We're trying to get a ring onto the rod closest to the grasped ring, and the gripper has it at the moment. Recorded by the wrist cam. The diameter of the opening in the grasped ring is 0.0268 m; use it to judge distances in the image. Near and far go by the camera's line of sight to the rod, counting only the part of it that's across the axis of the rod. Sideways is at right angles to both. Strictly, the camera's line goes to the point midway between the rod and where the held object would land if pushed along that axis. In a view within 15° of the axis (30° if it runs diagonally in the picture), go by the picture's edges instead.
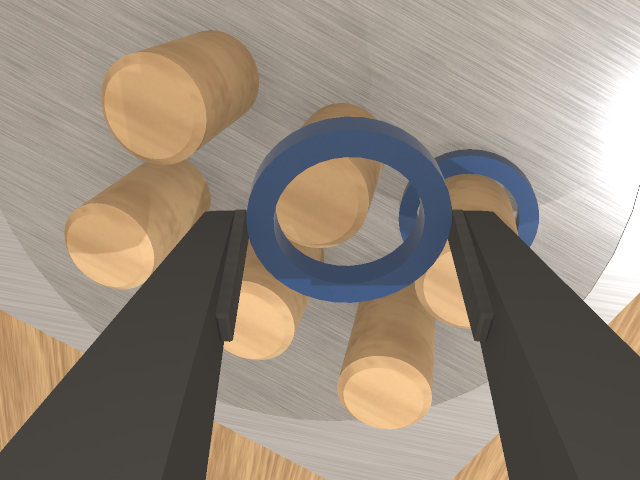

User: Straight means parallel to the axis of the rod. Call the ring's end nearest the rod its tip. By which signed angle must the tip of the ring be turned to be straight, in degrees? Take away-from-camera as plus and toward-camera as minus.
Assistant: +2°
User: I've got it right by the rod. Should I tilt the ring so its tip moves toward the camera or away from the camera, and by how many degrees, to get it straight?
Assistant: Tip away from the camera, 2°
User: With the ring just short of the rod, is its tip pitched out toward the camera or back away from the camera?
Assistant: Out toward the camera
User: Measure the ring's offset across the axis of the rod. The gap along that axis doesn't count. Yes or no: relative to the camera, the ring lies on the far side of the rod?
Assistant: No
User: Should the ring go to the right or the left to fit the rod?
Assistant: It should go to the left.
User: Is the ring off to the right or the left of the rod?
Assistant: It's off to the right.
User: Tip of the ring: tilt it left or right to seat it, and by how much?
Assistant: Right by 14°
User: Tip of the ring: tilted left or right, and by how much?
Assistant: Left by 14°
